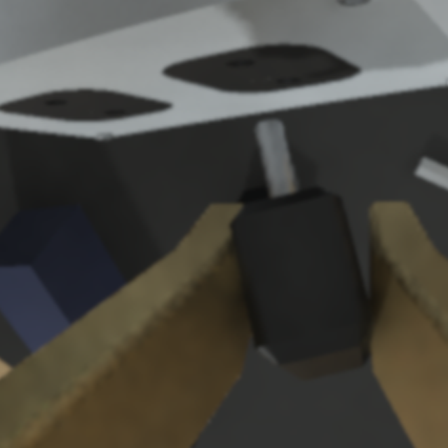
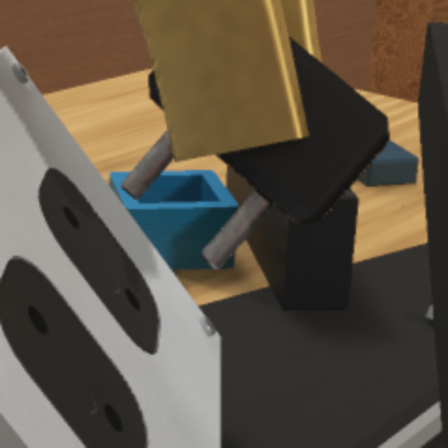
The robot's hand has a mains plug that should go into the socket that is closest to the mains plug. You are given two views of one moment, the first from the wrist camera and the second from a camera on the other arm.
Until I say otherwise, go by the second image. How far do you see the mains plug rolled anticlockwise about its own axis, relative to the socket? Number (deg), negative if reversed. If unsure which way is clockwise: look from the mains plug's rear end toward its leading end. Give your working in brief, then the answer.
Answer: Across its leading end, its midline runs from [119, 186] to [217, 271]
Matched to the socket, that would run from [118, 187] to [216, 268]
So it's rolled about 21° clockwise
Answer: -21
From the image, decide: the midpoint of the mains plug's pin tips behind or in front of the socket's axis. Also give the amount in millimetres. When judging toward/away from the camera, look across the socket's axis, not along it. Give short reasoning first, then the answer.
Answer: The second image: leading end at [167, 228], socket at [102, 259]
The first image: leading end at [275, 146], socket at [266, 72]
Let g be the gap along the axis, d the offset away from the second image's camera, and s the offset downward in the second image
s ≈ 1.5 mm
In the second image it looks 12.7 mm out along the axis: 0.96 g + 0.29 d = 12.7
In the first image it looks 0.6 mm across the axis (right is positive): 0.99 d + 0.16 s = 0.6
Solving: g = 13.1 mm, d = 0.4 mm
Answer: Behind, 0.4 mm
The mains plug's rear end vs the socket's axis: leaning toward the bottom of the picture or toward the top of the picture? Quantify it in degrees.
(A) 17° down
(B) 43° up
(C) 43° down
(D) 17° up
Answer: D
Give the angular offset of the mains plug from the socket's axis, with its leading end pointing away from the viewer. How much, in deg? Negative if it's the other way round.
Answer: -11
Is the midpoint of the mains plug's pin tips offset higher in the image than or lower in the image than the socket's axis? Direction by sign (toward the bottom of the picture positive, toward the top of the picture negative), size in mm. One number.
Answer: +1.5
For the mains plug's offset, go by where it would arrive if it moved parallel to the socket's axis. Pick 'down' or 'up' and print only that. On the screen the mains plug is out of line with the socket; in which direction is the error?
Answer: down
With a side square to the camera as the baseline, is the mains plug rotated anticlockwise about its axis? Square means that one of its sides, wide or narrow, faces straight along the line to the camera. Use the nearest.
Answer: No
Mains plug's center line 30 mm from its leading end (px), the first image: [314, 311]
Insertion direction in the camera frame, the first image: [-0.08, -0.99, 0.08]
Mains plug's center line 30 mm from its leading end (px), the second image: [278, 100]
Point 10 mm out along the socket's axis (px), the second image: [148, 230]
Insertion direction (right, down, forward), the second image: [-0.82, 0.53, 0.20]
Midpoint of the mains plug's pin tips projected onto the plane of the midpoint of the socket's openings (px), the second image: [107, 266]
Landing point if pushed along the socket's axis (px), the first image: [270, 74]
